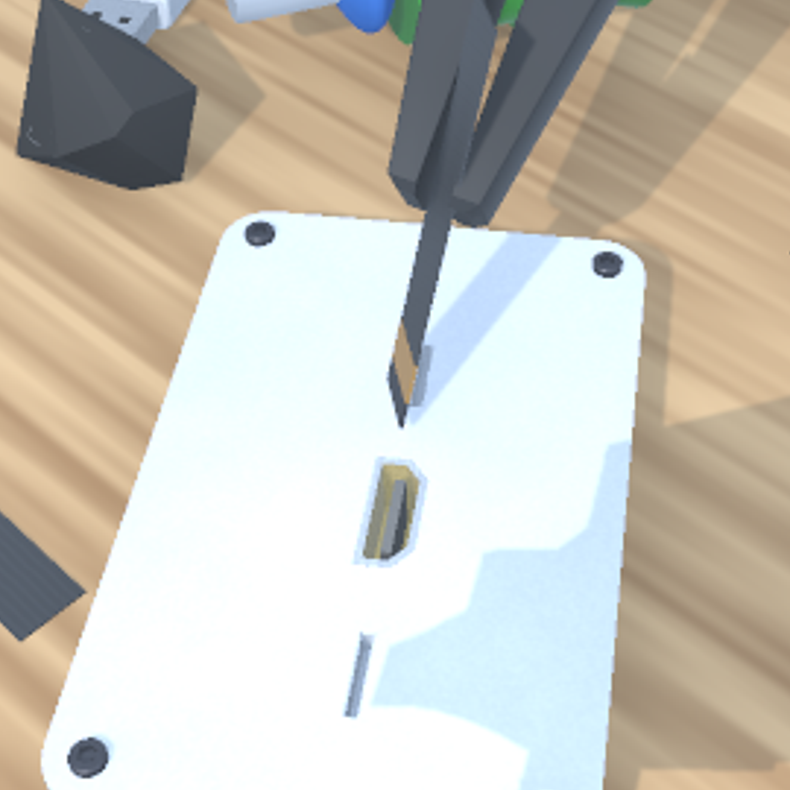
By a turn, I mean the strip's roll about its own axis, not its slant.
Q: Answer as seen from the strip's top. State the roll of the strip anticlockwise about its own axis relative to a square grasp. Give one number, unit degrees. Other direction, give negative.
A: +29
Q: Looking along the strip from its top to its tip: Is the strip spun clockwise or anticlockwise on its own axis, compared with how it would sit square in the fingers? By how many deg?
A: Anticlockwise, 29 degrees
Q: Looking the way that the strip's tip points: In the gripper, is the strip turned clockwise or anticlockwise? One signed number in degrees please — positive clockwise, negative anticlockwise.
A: -29
